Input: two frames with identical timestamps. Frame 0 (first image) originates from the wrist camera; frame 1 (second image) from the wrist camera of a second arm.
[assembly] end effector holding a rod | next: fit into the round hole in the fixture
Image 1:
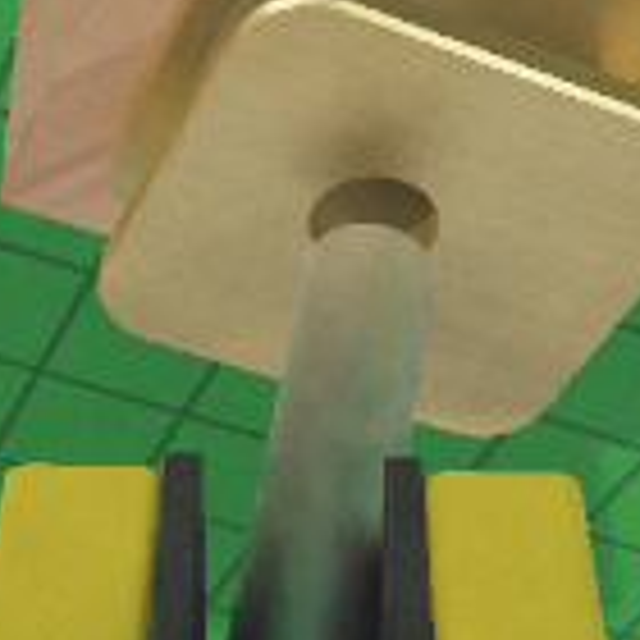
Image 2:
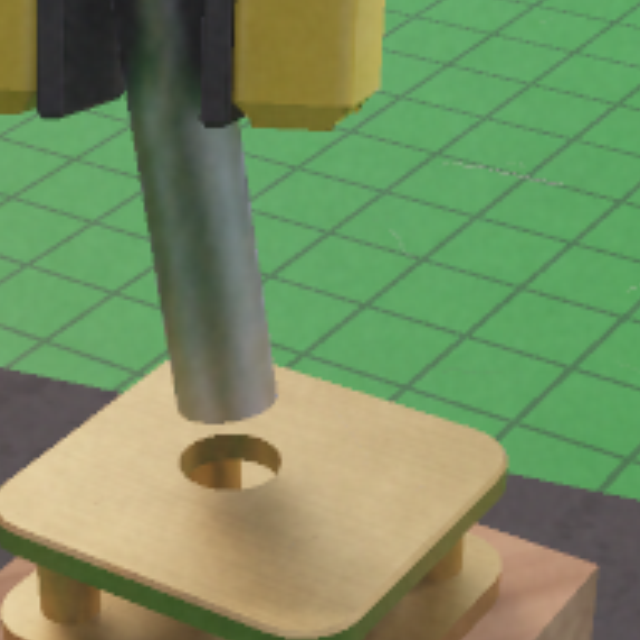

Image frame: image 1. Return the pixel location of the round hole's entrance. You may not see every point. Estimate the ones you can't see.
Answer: [374, 224]
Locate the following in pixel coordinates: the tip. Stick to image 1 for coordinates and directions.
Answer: [370, 274]
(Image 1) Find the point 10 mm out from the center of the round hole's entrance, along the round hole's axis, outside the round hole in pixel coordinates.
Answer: [375, 345]
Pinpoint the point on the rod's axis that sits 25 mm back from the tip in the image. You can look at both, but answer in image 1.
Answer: [313, 581]
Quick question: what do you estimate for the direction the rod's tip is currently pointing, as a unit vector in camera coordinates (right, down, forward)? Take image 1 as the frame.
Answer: [0.13, -0.80, 0.59]
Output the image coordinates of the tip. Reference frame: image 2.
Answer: [227, 401]
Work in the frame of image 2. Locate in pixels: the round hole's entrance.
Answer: [230, 461]
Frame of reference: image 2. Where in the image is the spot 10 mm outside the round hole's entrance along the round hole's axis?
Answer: [227, 353]
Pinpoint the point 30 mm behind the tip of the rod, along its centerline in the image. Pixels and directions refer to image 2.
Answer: [171, 31]
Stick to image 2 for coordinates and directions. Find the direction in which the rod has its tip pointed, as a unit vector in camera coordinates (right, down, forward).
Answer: [0.14, 0.87, 0.46]
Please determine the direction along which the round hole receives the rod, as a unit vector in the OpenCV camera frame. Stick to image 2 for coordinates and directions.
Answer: [0.03, 0.82, 0.57]
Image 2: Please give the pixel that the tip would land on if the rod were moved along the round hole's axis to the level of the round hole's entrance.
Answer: [228, 454]
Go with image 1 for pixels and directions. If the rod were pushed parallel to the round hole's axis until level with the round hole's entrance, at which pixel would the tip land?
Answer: [369, 213]
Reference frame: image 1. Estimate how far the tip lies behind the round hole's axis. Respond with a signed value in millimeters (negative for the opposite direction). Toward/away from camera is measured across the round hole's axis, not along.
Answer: -0.9
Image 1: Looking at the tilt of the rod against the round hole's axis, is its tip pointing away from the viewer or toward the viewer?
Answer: away
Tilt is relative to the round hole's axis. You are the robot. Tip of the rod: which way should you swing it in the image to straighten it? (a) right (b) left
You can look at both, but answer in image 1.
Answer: b
